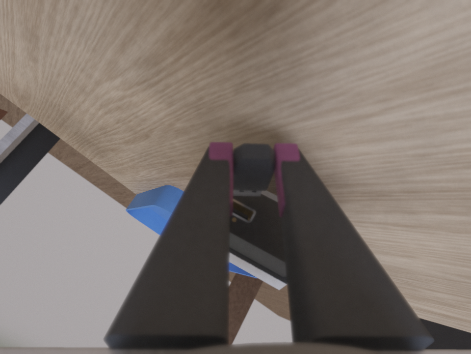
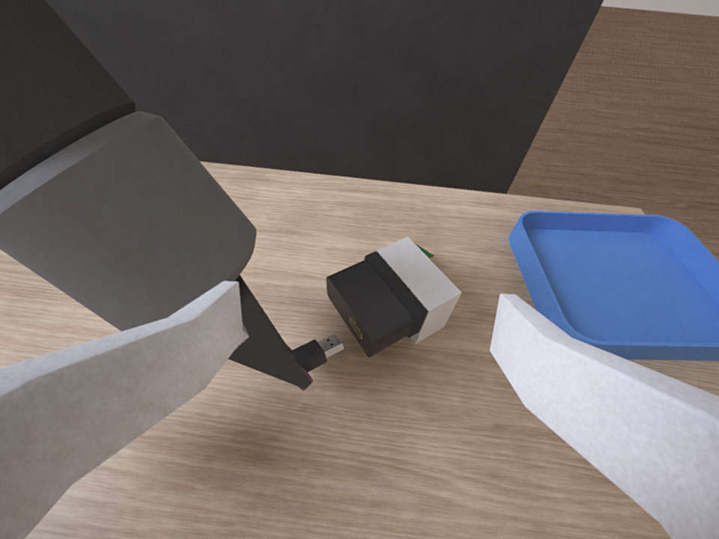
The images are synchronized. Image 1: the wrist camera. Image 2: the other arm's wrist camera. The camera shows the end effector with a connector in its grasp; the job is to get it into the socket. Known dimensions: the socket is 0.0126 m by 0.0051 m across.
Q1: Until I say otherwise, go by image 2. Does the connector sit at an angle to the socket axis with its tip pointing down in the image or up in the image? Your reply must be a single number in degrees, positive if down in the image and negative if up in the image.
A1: 1
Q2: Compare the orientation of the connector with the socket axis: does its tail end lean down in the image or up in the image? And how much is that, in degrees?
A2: up, 1°
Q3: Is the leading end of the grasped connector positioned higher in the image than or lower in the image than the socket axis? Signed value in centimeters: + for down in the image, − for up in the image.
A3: 0.23
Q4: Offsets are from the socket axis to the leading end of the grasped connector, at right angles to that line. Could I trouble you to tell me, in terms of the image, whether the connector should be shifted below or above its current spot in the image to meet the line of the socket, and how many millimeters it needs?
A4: Above, 2.3 mm
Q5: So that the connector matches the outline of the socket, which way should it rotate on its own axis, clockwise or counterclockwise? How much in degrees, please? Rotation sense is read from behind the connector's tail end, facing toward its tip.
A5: clockwise, 28°
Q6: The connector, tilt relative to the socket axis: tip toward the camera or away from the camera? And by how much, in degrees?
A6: 0°
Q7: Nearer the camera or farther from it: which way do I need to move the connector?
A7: Nearer the camera.
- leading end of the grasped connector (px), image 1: (246, 191)
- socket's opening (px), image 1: (239, 210)
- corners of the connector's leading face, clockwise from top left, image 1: (233, 186), (260, 186), (260, 196), (233, 195)
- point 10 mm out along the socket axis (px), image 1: (240, 202)
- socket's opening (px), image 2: (355, 327)
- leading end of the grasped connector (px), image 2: (339, 341)
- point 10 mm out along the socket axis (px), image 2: (341, 335)
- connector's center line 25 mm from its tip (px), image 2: (300, 360)
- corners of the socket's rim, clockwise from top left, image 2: (350, 317), (361, 334), (361, 338), (350, 322)
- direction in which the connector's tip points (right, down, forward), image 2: [0.86, -0.37, 0.35]
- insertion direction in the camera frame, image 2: [0.85, -0.39, 0.36]
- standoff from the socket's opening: 1.13 cm
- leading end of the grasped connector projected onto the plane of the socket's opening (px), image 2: (355, 332)
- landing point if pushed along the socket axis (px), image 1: (245, 200)
